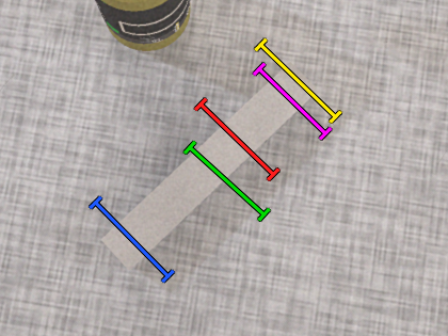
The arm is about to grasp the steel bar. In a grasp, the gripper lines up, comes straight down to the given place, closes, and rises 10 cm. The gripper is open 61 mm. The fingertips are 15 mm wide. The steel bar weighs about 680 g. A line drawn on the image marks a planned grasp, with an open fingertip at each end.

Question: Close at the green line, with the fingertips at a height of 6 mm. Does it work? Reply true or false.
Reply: true
